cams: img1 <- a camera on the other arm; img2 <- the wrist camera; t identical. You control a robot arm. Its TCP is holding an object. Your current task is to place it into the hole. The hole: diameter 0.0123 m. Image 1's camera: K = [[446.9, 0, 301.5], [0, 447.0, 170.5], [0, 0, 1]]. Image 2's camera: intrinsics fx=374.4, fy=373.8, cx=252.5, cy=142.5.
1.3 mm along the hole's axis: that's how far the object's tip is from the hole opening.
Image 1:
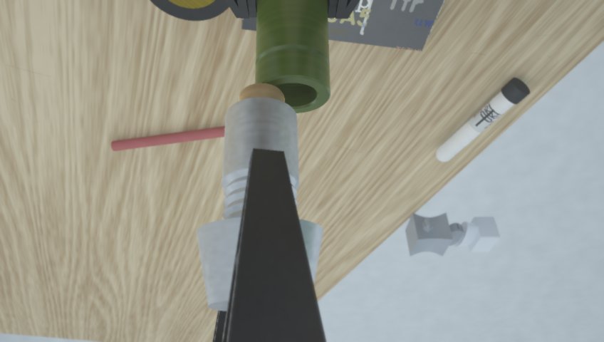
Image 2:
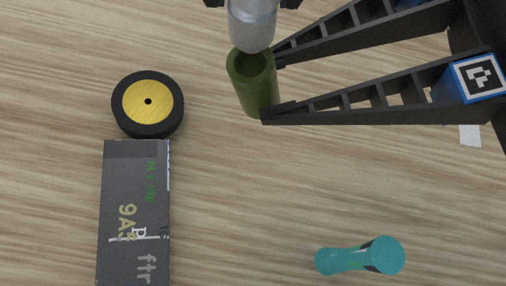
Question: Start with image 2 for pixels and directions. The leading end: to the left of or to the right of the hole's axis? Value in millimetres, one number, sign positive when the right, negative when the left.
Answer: 2.4
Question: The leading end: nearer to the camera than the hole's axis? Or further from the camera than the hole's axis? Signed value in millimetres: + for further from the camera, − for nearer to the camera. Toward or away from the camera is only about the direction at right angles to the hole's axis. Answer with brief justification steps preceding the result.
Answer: Image 2: leading end at (251, 42), hole at (250, 62)
Image 1: leading end at (261, 96), hole at (292, 96)
Let g be the gap along the axis, d the offset away from image 2's camera, and s the offset to the right in image 2
s ≈ 2.4 mm
In image 2 it looks 7.1 mm out along the axis: 0.49 g + 0.87 d - 0.01 s = 7.1
In image 1 it looks 0.0 mm out along the axis: 0.87 g - 0.49 s = 0.0
Solving: g = 1.4 mm, d = 7.4 mm
Final answer: 7.4
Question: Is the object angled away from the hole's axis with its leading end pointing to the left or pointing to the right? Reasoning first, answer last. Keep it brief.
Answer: Leading end at (251, 42)
20 mm back along its center line: (252, 9)
If it were straight, that would be at (243, 9)
The difference has a component of 8.2 px to the right
At about 3.01 px/mm, that's 8.2 / 3.01 = 2.7 mm
Its rear end leans asin(2.7 / 20) = 8° that way, so its leading end points to the left
Final answer: Left
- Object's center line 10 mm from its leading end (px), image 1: (261, 131)
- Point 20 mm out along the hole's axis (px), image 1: (292, 172)
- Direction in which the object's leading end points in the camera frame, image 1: [-0.03, -0.89, 0.46]
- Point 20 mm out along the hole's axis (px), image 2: (242, 32)
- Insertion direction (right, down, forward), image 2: [0.12, 0.28, 0.95]
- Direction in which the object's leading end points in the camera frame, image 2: [-0.01, 0.29, 0.96]
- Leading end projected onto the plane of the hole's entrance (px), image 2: (251, 43)
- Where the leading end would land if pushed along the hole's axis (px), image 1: (261, 91)
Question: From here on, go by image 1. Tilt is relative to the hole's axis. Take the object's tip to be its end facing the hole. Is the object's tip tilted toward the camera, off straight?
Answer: No.
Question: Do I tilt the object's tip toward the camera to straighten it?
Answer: Yes.
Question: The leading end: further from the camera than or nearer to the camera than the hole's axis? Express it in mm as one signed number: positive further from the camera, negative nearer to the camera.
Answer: -2.1
